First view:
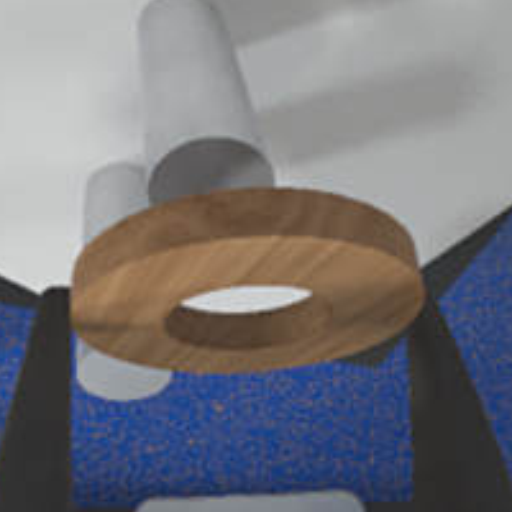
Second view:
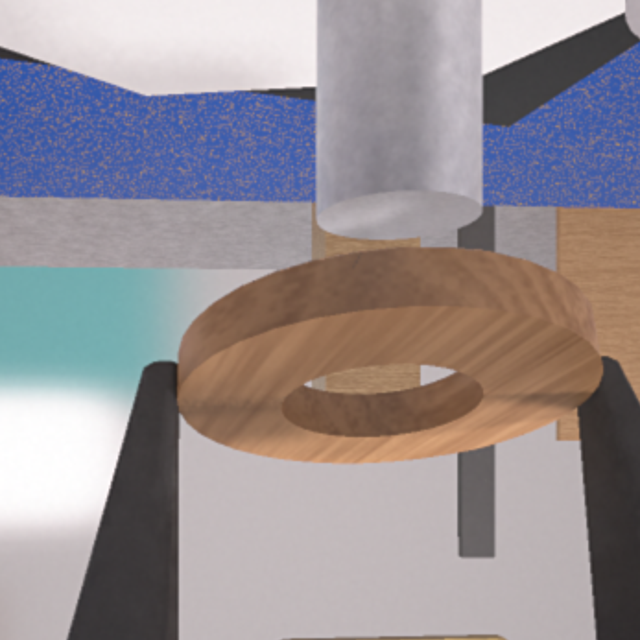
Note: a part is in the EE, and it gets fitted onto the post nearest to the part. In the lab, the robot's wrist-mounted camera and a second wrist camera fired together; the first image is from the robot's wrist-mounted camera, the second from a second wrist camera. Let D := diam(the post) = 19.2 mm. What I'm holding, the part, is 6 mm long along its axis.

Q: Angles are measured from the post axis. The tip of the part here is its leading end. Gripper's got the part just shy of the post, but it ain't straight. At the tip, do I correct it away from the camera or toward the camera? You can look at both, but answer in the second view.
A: Toward

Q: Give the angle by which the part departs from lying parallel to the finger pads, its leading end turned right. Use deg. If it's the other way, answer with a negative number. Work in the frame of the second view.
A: 0

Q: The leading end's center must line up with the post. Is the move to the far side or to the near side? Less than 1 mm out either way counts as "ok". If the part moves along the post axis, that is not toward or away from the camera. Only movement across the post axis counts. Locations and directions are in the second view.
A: far side

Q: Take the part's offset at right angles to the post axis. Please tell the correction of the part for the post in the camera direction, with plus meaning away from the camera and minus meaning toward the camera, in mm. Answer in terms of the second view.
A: +2.5 mm

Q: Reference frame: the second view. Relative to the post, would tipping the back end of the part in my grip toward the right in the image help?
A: No

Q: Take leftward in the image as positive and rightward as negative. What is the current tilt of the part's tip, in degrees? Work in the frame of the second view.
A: 4°
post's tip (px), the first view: (211, 190)
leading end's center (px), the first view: (245, 280)
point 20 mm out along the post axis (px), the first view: (228, 287)
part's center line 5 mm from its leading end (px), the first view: (248, 315)
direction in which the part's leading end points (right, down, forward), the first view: [-0.01, -0.95, 0.31]
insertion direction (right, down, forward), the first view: [-0.02, -0.80, 0.60]
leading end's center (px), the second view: (376, 357)
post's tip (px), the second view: (397, 217)
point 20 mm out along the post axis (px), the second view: (398, 386)
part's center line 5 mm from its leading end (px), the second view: (379, 397)
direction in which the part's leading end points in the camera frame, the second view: [-0.01, -0.95, 0.31]
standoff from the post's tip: 16.8 mm
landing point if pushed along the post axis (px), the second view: (376, 212)
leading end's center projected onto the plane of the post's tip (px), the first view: (229, 200)
